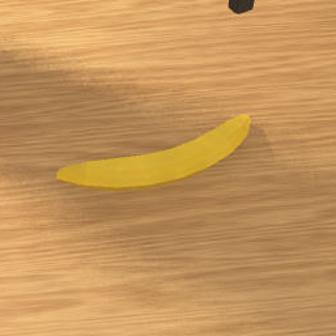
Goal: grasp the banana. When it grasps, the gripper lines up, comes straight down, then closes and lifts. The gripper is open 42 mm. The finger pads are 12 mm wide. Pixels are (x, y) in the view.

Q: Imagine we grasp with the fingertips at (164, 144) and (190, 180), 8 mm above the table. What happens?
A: It's held firmly, and lifts cleanly.
